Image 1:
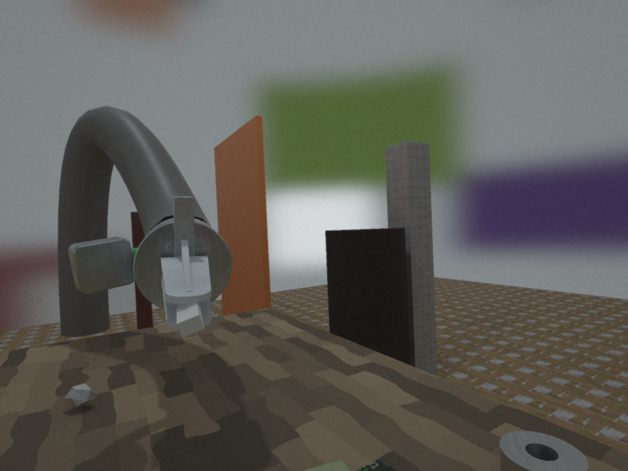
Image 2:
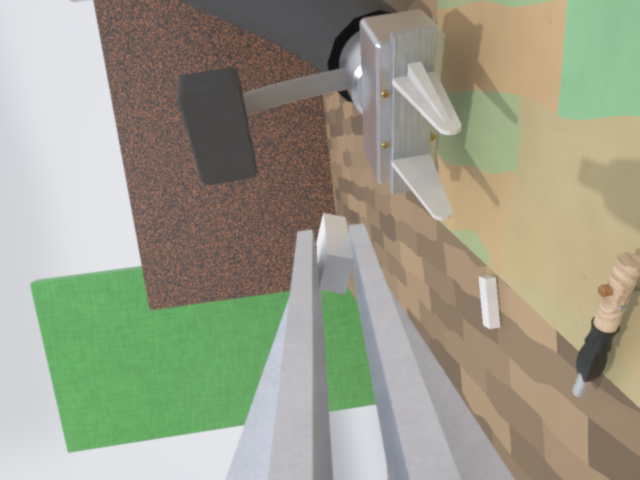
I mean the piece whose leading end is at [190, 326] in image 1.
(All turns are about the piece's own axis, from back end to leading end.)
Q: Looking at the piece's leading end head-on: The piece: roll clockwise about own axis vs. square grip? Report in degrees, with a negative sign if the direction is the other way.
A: -19
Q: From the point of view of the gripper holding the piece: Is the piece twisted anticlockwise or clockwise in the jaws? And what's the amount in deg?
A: 19° clockwise
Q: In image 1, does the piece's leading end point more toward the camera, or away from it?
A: Toward
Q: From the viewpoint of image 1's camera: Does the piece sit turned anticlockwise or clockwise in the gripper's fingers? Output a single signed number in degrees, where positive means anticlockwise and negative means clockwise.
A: 19
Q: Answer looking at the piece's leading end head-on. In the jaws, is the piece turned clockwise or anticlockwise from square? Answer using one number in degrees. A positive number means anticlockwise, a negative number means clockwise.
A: 19
